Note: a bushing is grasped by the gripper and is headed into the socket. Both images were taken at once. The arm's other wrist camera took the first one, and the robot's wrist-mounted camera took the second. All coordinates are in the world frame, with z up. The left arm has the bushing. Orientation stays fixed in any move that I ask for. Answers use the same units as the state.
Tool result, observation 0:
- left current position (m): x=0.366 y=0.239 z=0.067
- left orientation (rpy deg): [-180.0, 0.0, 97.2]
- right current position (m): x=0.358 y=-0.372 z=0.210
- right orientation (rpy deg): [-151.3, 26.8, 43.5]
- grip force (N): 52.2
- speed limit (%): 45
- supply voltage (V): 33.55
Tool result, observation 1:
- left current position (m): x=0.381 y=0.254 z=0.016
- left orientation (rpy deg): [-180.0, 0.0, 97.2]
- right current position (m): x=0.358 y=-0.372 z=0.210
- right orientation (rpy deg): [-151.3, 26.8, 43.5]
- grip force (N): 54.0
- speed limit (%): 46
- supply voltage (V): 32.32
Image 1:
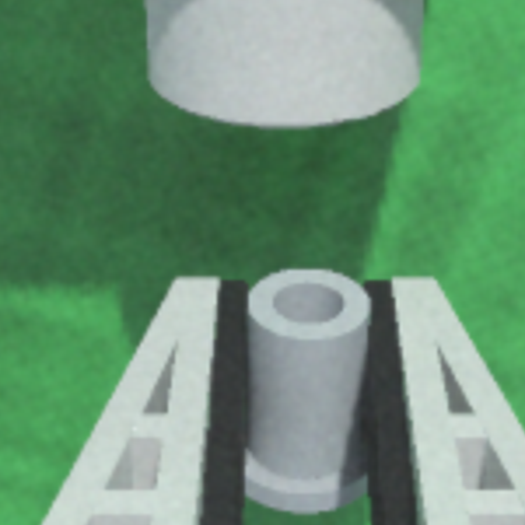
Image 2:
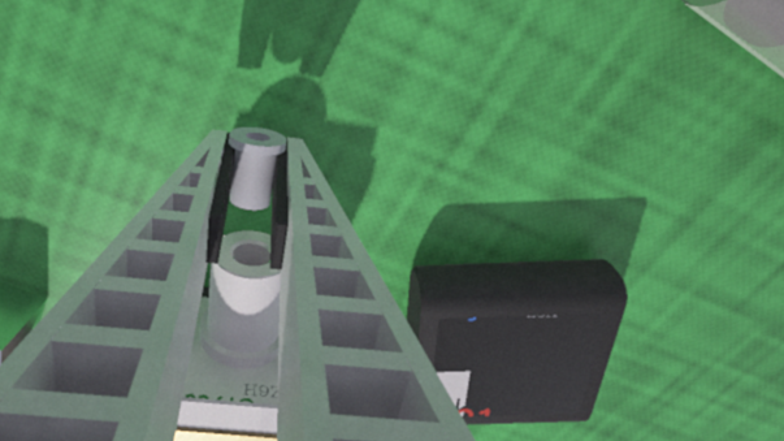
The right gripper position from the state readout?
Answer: x=0.358 y=-0.372 z=0.210
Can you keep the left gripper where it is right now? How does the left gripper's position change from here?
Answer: x=0.000 y=0.000 z=0.000
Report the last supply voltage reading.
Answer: 32.32 V
